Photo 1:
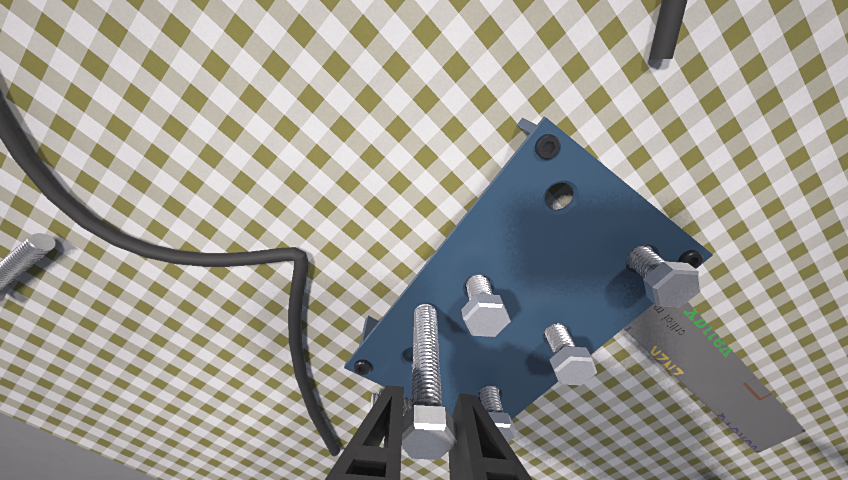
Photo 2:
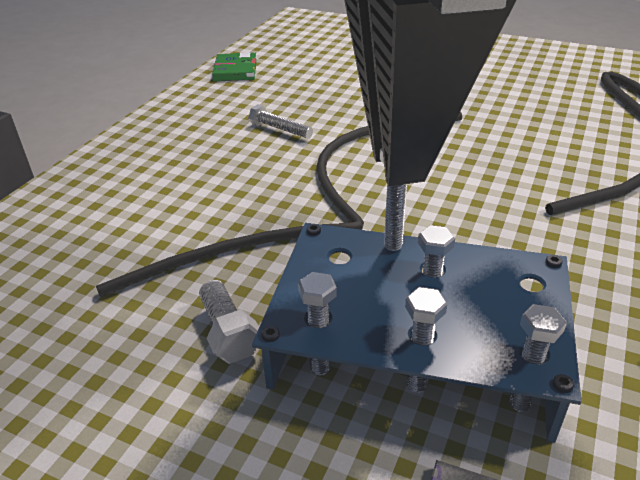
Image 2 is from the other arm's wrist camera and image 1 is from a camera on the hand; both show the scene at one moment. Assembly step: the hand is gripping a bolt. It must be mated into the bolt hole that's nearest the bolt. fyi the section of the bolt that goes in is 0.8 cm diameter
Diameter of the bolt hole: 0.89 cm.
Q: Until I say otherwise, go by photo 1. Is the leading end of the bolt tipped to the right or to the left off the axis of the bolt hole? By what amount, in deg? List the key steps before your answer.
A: Leading end at (425, 312)
30 mm back along its center line: (426, 383)
If it were straight, that would be at (426, 383)
The difference has a component of 0.0 px to the left
At about 3.68 px/mm, that's 0.0 / 3.68 = 0.0 mm
Its rear end leans asin(0.0 / 30) = 0° that way
=> 0°
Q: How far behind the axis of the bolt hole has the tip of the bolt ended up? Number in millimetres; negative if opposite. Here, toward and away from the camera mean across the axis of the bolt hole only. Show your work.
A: Photo 1: leading end at (425, 312), bolt hole at (414, 357)
Photo 2: leading end at (393, 245), bolt hole at (339, 255)
Let g be the gap along the axis, d the offset away from photo 1's camera, and s the offset to the right in photo 1
s ≈ 3.9 mm
In photo 1 it looks -15.0 mm out along the axis: 0.72 g + 0.7 d - 0.01 s = -15.0
In photo 2 it looks 4.3 mm out along the axis: 0.77 g - 0.23 d - 0.6 s = 4.3
Solving: g = 1.7 mm, d = -23.1 mm
=> -23.1
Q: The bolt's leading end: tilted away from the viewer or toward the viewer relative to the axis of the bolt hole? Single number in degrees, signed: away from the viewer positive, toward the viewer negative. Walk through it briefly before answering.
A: If it were straight, the bolt would be seen about 39° from end-on
It's seen about 39° from end-on
Its rear end leans 39 - 39 = 0°
=> 0
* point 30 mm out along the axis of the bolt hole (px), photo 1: (412, 431)
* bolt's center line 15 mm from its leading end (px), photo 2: (394, 217)
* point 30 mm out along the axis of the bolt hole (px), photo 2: (339, 197)
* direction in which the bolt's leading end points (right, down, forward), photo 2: [0.02, 0.78, 0.62]
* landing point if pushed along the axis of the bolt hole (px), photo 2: (392, 248)
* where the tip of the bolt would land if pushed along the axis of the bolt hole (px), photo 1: (425, 309)
